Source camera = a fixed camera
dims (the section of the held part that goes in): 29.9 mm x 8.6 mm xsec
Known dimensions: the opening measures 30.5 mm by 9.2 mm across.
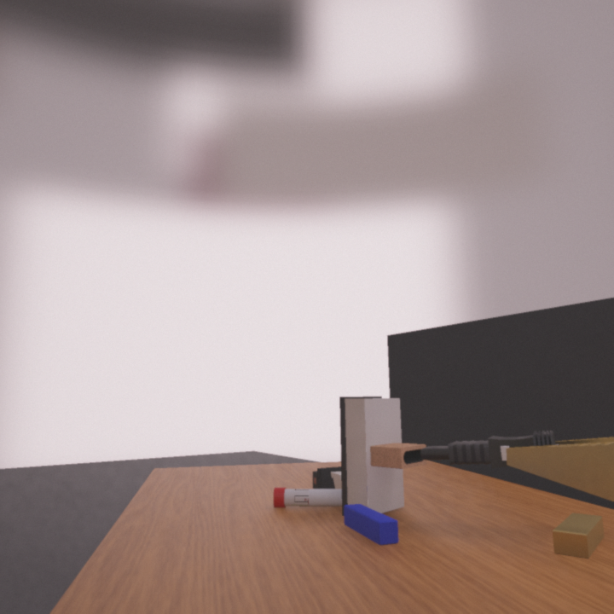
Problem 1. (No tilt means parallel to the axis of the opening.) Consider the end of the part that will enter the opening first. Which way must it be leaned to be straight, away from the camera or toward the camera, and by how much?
Away from the camera, 17°
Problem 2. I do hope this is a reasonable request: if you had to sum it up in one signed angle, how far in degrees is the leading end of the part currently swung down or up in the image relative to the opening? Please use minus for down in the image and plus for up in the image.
-5°
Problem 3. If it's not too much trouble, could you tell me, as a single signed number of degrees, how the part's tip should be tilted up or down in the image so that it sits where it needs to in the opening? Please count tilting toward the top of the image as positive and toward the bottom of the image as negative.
+5°
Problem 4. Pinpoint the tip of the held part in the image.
(425, 453)
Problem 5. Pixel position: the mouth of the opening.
(414, 456)
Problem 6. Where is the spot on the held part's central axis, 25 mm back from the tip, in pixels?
(457, 452)
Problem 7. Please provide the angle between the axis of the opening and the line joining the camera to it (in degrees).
58°
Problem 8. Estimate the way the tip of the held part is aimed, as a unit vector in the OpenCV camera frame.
[-0.90, 0.14, 0.42]
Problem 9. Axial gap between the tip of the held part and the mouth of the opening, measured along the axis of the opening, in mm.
10.2 mm
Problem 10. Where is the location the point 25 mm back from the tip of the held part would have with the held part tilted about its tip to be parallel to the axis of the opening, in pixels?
(454, 455)
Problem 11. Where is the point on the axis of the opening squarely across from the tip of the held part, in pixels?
(425, 457)
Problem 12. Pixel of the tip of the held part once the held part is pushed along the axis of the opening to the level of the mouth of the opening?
(413, 452)
